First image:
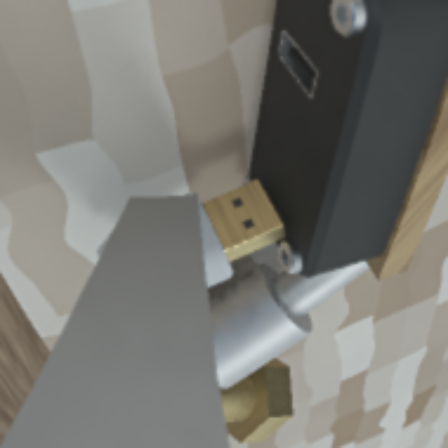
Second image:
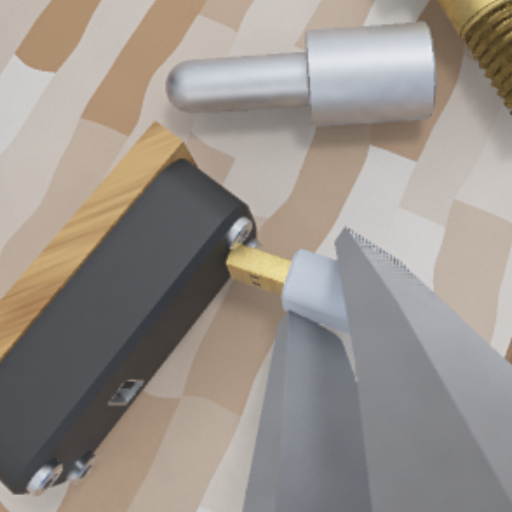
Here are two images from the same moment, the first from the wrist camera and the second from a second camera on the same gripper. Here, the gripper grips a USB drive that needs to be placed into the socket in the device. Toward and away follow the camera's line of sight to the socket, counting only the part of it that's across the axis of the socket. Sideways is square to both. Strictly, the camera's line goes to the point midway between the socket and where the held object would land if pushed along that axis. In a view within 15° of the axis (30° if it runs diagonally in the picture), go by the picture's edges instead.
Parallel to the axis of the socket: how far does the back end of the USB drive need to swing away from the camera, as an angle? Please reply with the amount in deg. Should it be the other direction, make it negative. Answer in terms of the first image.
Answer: -13
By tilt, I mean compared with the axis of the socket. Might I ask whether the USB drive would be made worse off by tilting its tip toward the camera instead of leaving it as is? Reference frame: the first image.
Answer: Yes
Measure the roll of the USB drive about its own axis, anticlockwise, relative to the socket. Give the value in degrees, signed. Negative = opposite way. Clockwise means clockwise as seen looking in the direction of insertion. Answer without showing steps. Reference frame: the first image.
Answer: -5
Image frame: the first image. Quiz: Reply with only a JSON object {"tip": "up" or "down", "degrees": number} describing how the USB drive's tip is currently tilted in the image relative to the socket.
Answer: {"tip": "up", "degrees": 13}
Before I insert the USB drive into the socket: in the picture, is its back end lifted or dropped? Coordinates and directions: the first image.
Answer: Dropped
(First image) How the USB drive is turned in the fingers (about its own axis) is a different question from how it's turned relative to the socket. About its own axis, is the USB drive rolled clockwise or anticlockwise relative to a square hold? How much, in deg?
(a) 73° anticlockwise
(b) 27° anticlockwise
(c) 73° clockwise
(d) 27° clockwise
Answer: d
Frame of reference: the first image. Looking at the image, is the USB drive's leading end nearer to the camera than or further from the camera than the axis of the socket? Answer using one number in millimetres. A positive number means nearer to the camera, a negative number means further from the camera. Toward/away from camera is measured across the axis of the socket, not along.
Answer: -20.2
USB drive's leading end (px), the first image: [272, 207]
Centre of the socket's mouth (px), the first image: [297, 62]
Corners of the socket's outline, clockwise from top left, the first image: [283, 30], [316, 71], [311, 96], [279, 54]
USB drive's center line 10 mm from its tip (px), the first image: [224, 228]
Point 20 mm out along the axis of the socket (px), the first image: [181, 79]
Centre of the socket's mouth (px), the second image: [126, 392]
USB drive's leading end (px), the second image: [232, 260]
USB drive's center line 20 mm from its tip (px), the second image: [330, 293]
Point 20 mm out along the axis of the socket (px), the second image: [207, 463]
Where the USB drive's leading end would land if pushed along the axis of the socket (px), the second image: [228, 257]
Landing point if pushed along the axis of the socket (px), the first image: [276, 206]
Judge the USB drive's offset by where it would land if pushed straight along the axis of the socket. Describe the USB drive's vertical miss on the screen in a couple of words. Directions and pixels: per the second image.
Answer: Too far up
